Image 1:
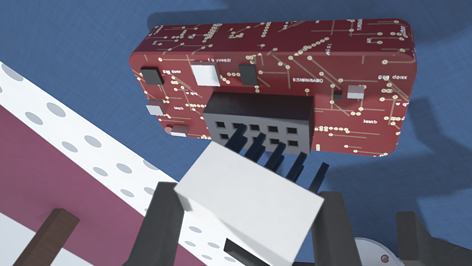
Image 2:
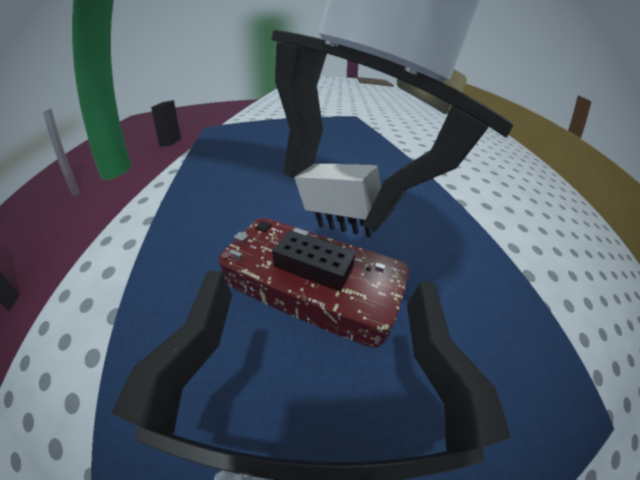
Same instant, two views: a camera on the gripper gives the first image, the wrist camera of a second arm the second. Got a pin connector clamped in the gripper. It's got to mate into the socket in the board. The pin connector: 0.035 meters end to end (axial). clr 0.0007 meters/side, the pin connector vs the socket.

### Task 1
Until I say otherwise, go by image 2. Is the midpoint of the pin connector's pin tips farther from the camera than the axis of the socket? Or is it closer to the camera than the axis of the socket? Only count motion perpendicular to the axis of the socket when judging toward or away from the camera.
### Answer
Farther
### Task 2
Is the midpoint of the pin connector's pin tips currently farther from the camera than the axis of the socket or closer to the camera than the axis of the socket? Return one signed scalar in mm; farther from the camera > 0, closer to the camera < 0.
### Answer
5.0
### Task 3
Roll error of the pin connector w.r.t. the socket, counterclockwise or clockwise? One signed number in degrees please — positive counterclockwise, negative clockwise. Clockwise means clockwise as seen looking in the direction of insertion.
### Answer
-11
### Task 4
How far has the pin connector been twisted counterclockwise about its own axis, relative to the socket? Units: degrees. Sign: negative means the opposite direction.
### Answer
-11
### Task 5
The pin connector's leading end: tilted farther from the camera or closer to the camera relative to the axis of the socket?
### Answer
Closer
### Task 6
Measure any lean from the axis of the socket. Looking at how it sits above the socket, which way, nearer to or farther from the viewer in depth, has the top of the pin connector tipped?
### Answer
Away from the viewer
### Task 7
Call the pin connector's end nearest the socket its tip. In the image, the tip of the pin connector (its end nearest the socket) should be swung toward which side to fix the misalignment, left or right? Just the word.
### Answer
left
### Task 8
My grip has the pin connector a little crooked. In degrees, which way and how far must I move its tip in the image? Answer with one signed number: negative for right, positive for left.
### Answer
16°
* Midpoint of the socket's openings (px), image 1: (255, 134)
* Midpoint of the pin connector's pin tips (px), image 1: (282, 150)
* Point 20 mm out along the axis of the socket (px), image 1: (243, 171)
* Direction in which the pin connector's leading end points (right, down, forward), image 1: [0.54, -0.70, 0.47]
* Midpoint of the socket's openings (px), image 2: (313, 250)
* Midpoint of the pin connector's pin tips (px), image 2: (347, 226)
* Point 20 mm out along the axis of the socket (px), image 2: (314, 224)
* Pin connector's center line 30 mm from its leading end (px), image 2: (336, 179)
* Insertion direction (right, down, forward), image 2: [-0.01, 0.77, 0.64]
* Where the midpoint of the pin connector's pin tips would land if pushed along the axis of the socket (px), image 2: (345, 247)
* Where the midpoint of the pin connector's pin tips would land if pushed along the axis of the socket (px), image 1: (290, 119)
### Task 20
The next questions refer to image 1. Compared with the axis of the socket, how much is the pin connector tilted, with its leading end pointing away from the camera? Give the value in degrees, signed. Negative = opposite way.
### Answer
-7
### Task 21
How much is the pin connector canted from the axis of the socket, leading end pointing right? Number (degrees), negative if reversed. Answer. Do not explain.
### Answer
15
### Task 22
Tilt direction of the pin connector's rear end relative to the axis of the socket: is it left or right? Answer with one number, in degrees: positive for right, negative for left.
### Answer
-15
